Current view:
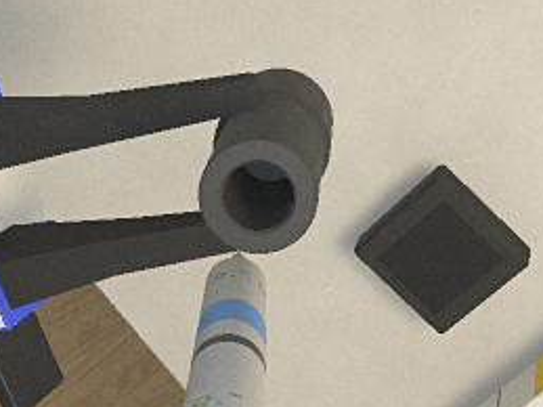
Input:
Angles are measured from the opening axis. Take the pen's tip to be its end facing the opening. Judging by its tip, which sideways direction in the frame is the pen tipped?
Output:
Left

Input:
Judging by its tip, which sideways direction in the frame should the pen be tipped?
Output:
Right

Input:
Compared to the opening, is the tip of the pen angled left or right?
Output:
Left.

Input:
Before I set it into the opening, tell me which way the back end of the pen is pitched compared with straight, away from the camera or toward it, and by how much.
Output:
Toward the camera by 6°

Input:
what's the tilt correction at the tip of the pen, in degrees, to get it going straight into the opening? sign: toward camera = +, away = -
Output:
+6°

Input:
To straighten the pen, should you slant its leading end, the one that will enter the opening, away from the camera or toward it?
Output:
toward

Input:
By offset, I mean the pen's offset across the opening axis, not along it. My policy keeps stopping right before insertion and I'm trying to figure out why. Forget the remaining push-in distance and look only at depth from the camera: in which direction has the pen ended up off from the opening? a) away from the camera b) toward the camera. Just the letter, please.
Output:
a

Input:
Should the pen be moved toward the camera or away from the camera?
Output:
toward the camera

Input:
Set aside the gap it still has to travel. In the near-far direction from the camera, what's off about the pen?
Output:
It's too far from the camera.
